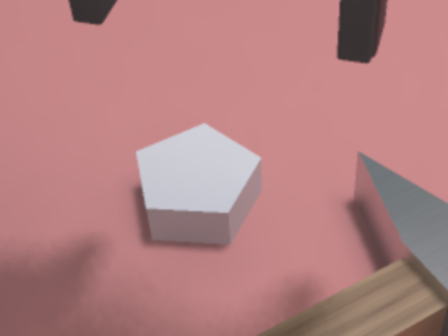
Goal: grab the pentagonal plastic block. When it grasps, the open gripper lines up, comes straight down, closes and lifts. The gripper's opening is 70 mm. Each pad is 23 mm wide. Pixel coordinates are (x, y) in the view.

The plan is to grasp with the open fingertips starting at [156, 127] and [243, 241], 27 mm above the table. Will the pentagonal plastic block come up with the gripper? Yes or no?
No
